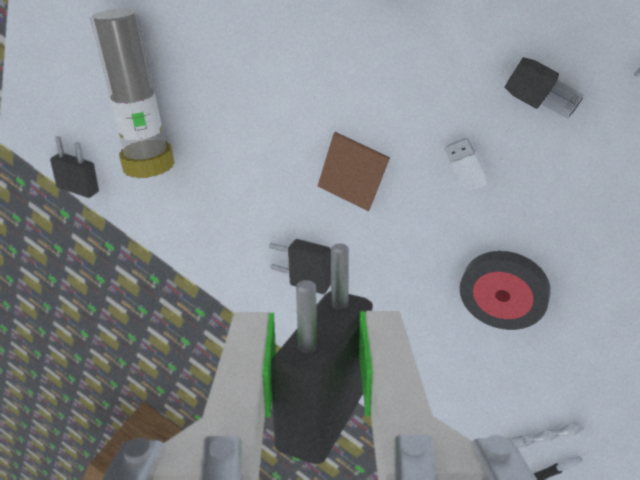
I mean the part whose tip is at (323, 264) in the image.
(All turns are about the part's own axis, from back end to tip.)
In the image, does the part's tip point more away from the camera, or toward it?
toward
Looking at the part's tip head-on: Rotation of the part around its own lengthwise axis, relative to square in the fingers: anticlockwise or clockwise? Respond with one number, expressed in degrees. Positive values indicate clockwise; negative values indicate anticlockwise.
+25
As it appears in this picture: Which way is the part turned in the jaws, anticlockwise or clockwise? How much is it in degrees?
clockwise, 25 degrees
